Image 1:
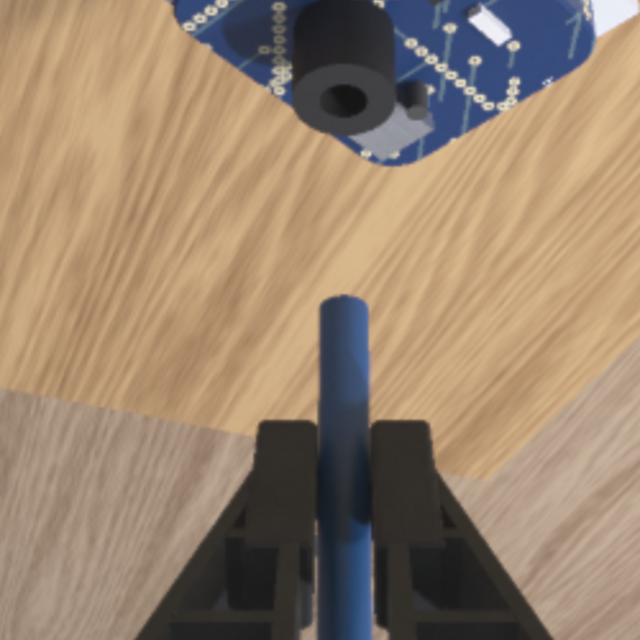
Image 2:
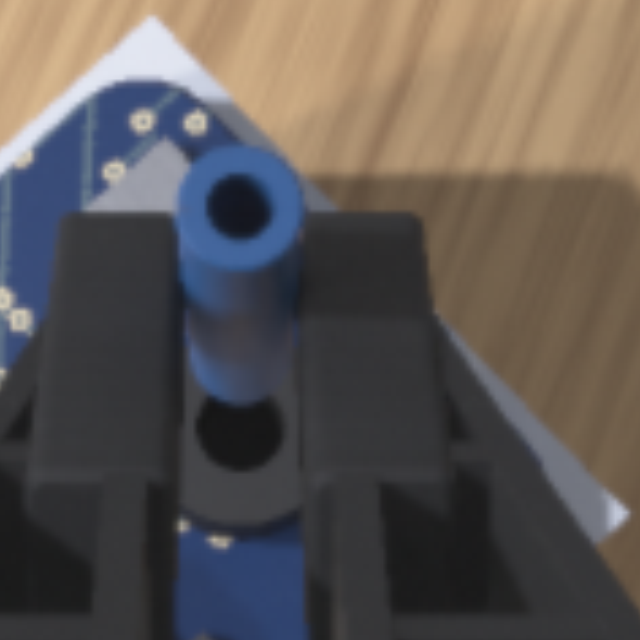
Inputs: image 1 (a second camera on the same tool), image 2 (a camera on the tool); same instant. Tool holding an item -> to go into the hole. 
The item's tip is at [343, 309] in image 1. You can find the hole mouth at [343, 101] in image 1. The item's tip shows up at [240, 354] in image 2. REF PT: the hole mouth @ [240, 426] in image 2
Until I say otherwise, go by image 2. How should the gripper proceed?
It's lined up and straight, so push it straight in.
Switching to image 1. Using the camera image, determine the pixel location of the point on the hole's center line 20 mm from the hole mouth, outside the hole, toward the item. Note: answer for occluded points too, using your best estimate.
[343, 212]
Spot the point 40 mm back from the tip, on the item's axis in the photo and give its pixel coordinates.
[344, 590]
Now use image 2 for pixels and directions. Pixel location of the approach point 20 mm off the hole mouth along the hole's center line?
[240, 389]
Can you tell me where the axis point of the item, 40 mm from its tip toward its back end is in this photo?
[240, 237]
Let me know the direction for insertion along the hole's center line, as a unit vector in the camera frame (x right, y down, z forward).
[0.00, 0.19, 0.98]
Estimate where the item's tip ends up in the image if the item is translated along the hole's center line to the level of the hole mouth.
[240, 426]
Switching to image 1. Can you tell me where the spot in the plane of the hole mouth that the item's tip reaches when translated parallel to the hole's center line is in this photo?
[343, 101]
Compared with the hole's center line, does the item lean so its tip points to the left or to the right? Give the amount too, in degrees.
0.0 degrees
